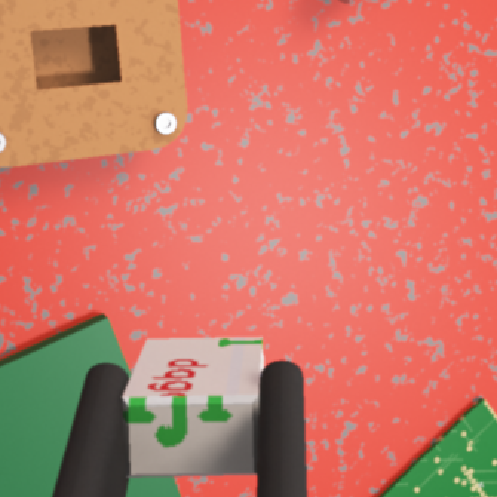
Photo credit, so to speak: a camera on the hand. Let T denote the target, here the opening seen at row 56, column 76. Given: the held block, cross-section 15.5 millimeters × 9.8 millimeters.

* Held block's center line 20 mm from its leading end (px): (193, 429)
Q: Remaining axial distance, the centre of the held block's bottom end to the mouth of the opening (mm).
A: Unclear when looking along the axis: roughly 84 to 107 mm. A look from the side would help.
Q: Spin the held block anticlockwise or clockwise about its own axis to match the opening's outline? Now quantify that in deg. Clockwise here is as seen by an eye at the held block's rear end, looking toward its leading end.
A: Anticlockwise, 4°
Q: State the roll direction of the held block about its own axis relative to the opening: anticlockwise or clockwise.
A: Clockwise
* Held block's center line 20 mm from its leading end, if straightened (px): (256, 419)
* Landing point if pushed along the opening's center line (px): (82, 251)
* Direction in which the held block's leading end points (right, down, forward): [-0.02, -0.16, 0.99]
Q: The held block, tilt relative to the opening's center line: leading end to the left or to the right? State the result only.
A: Right
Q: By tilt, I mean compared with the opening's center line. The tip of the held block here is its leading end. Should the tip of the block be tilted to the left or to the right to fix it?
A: The tip should be tilted to the left.
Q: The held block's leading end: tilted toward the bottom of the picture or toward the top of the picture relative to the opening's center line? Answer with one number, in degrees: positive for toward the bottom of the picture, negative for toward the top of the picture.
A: -2
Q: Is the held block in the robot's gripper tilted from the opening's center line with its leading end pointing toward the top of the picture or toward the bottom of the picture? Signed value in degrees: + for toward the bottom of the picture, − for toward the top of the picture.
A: -2
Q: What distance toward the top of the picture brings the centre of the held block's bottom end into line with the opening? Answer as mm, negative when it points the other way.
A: 41.6
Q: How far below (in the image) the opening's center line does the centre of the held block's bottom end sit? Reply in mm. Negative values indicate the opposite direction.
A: 41.6
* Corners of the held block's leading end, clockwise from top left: (153, 342), (257, 340), (258, 399), (155, 401)
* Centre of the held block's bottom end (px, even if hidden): (206, 371)
